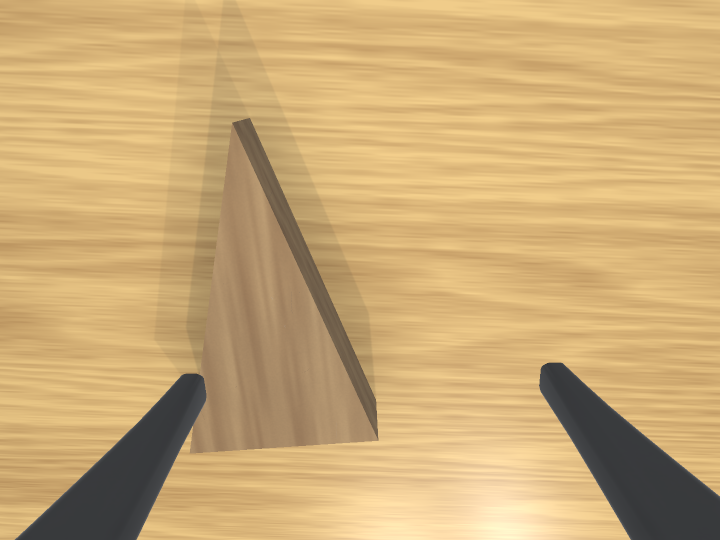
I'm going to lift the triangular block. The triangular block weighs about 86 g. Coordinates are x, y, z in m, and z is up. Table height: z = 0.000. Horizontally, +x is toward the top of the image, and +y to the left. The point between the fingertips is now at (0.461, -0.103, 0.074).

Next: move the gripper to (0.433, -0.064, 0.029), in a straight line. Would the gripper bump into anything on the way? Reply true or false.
false
